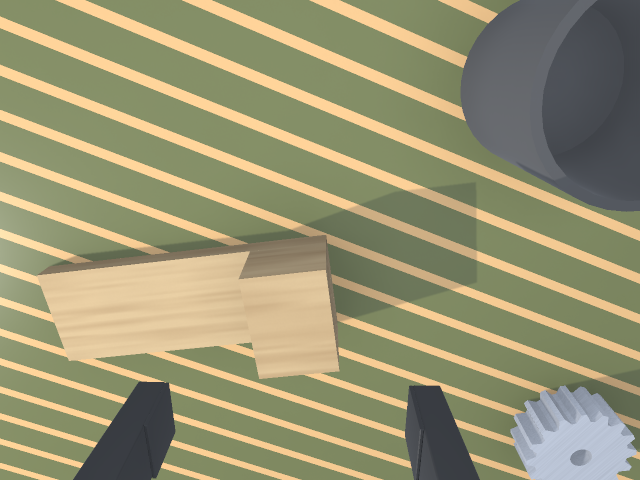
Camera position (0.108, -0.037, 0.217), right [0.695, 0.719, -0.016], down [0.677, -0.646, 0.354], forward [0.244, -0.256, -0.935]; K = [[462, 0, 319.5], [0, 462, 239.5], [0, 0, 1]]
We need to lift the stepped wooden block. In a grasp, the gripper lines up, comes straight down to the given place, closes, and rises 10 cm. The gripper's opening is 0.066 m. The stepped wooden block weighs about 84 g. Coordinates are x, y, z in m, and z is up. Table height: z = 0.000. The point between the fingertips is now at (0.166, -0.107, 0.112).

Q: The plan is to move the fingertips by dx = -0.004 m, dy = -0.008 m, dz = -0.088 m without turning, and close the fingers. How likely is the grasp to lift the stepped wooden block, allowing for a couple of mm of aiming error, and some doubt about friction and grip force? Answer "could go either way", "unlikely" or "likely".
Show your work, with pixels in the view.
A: Open fingertips: (214, 280) and (357, 281)
Their height above the table: 0.024 m
Way in: clear.
The fingers overlap it by 0.018 m from their tips.
Width at the pads: 0.038 m
Once gripped, the pads press on it about 5° from head-on.
Weight: about 84 g
Center of mass: (232, 303), 0.035 m horizontally from the middle of where it's gripped
The pads can hold that.
Answer: likely
